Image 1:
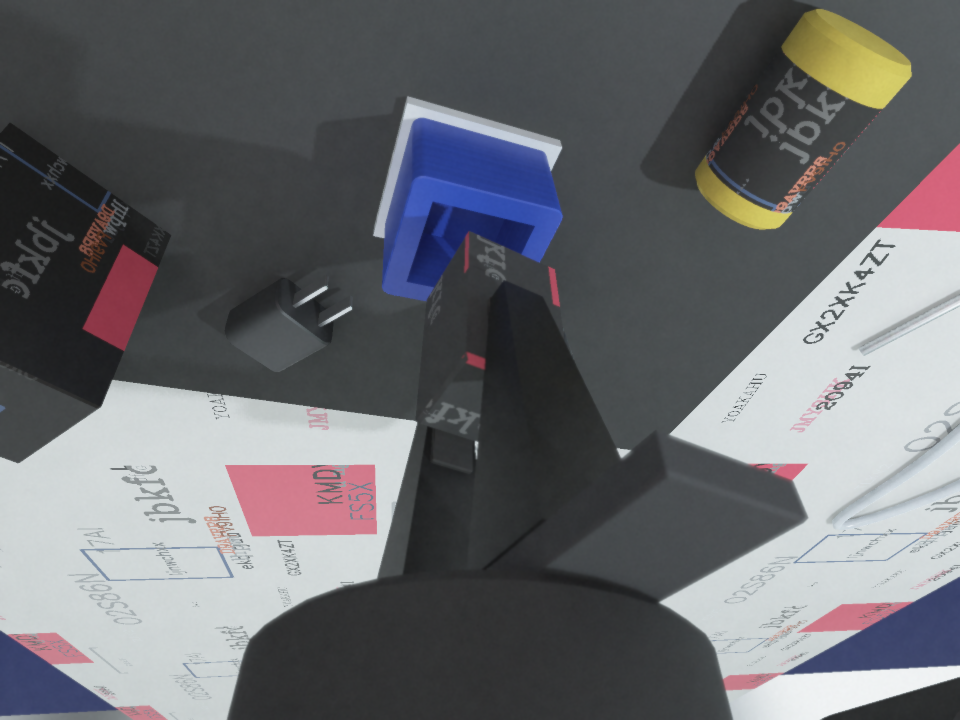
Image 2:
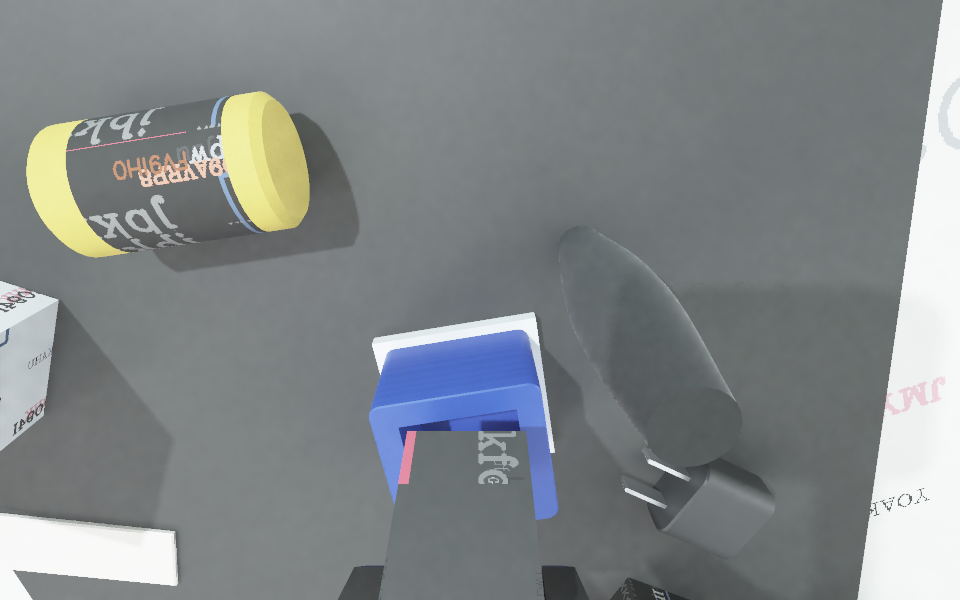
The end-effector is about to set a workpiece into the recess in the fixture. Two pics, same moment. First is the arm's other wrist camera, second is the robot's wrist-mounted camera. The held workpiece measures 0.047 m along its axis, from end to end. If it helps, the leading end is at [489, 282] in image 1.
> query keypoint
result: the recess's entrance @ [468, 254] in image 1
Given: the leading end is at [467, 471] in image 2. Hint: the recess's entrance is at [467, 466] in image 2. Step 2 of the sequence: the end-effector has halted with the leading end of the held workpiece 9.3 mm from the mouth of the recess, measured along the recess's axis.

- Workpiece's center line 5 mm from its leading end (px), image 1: [489, 293]
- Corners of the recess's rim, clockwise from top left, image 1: [432, 201], [535, 225], [498, 300], [406, 281]
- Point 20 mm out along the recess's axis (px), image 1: [472, 302]
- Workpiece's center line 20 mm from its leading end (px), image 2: [465, 542]
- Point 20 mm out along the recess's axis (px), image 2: [467, 524]
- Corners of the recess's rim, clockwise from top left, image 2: [398, 427], [516, 409], [532, 502], [422, 518]
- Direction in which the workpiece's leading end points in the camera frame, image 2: [0.00, -0.47, 0.88]
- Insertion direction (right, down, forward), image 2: [-0.02, -0.39, 0.92]
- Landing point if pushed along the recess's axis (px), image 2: [467, 447]
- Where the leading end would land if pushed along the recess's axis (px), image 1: [486, 261]
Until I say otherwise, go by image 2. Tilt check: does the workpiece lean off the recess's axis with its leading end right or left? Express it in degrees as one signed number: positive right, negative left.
1
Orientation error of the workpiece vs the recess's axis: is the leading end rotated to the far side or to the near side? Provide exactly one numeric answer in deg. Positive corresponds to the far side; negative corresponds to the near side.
-5
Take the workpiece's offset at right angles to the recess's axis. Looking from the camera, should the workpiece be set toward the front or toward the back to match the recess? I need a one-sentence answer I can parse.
It should be set toward the back.
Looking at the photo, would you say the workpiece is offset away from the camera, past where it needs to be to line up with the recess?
No
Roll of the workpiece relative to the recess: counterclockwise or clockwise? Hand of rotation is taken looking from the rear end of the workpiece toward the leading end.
Clockwise
